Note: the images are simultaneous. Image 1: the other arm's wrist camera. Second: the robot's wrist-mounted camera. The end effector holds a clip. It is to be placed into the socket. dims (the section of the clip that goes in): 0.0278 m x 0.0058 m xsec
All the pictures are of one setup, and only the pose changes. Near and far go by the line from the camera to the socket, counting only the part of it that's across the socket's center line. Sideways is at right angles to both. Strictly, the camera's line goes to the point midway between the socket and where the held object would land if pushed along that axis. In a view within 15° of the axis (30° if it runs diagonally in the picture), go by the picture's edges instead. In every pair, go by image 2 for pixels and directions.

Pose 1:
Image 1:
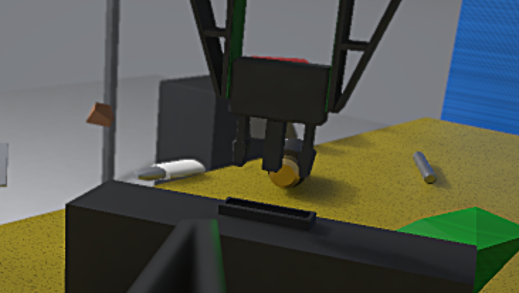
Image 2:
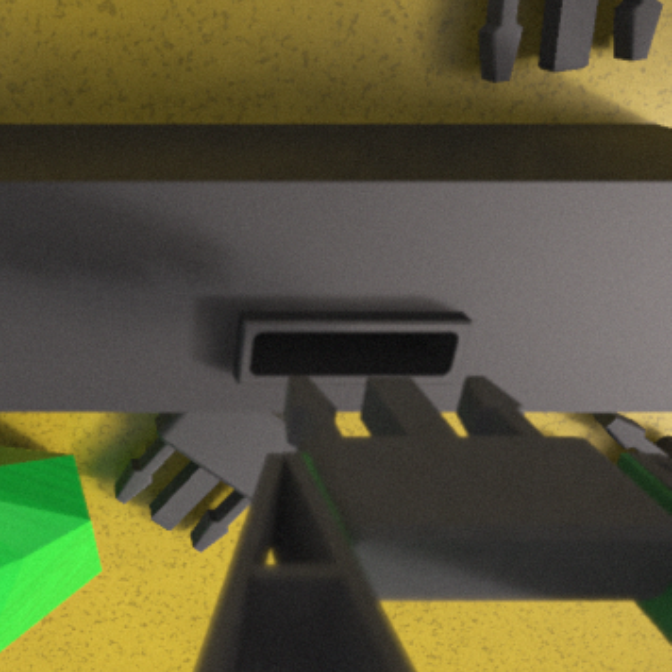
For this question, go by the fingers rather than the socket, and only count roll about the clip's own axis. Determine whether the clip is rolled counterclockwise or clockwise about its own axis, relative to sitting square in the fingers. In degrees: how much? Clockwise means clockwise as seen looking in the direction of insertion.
0 deg
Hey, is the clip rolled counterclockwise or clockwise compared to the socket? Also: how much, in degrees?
0 deg
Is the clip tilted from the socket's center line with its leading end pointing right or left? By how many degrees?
0 deg
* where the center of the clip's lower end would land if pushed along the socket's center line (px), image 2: [353, 354]
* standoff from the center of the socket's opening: 13.5 mm

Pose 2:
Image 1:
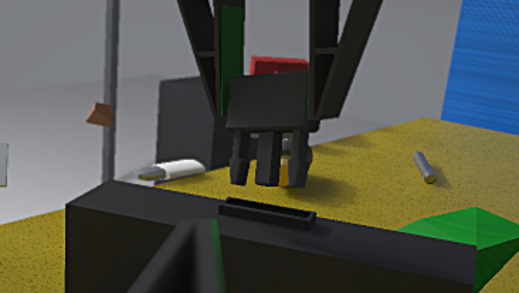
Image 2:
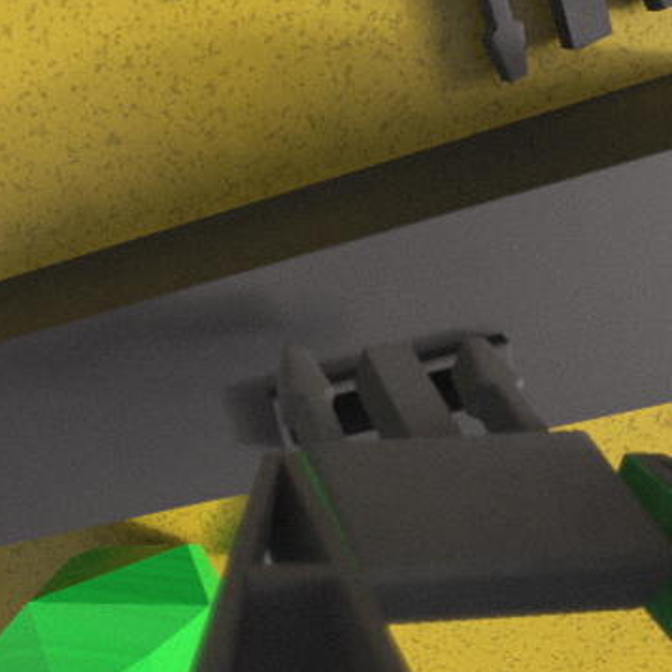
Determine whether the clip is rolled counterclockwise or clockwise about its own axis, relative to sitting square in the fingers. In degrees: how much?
0 deg
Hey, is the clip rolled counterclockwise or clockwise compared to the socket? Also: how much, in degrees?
19 deg clockwise
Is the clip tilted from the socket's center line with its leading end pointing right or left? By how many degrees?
2 deg left
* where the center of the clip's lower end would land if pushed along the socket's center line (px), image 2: [365, 332]
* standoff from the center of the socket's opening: 11.2 mm

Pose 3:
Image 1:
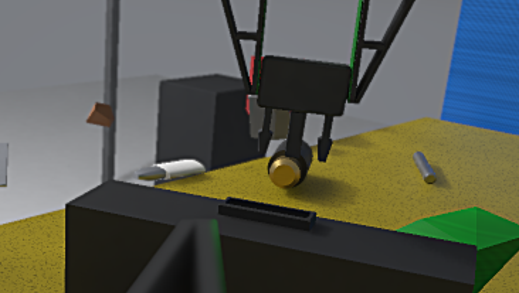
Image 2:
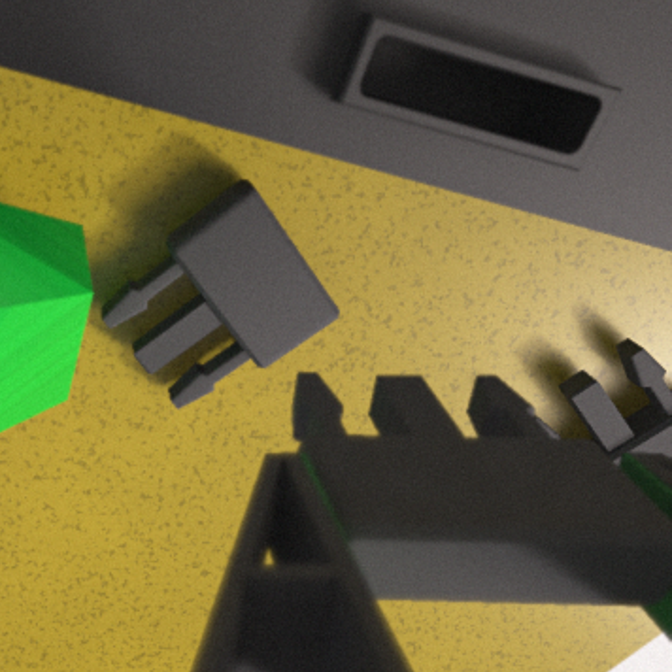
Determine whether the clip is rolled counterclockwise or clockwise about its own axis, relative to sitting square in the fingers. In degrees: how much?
0 deg
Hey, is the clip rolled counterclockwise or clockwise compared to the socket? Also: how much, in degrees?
14 deg counterclockwise
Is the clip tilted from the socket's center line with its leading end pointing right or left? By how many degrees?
2 deg right
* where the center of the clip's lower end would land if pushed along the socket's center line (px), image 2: [369, 362]
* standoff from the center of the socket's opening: 9.9 mm

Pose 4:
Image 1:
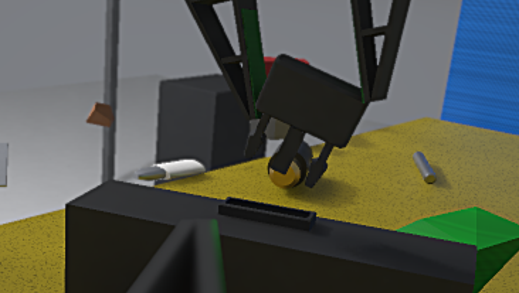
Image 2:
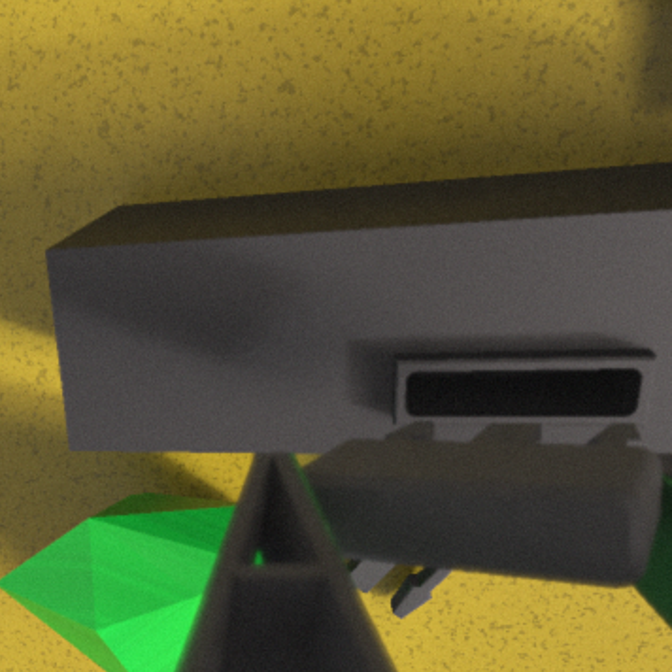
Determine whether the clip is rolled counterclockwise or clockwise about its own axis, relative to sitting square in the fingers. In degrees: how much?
8 deg counterclockwise
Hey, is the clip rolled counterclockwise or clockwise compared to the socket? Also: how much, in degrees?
5 deg counterclockwise
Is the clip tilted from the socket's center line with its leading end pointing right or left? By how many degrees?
14 deg right
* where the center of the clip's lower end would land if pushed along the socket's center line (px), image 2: [500, 405]
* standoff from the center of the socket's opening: 13.7 mm
